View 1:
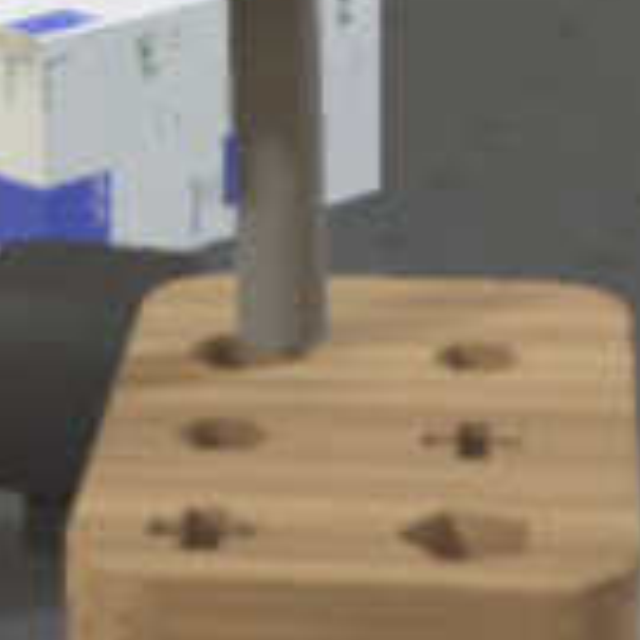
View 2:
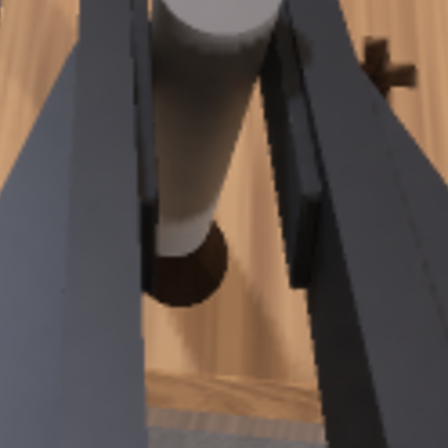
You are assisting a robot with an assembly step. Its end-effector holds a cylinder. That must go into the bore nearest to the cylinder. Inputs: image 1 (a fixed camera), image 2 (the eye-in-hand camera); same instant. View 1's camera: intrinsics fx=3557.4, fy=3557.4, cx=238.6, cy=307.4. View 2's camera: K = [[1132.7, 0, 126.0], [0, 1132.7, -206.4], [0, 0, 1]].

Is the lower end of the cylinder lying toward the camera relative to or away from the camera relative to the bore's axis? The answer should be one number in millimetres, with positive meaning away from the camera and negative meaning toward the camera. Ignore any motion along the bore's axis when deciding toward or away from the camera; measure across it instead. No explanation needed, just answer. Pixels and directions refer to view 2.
4.4
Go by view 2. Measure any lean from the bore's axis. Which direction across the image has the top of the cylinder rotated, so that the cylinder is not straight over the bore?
Right
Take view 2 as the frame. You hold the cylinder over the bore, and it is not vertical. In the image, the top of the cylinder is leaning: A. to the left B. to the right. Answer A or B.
B
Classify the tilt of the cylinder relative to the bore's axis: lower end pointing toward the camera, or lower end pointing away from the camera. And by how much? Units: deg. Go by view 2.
away, 1.3°
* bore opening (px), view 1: [244, 351]
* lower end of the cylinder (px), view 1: [283, 333]
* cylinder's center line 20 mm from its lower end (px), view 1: [278, 171]
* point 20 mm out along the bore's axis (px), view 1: [244, 189]
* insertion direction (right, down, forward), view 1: [0.00, 0.94, 0.33]
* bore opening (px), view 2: [178, 254]
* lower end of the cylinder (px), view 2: [170, 213]
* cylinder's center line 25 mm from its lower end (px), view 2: [184, 148]
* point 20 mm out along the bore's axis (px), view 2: [185, 203]
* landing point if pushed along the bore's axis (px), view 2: [170, 218]
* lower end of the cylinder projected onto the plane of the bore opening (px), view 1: [283, 348]
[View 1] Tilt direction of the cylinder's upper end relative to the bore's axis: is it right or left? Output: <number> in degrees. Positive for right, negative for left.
-1.6
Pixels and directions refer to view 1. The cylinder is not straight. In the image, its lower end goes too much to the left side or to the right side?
right
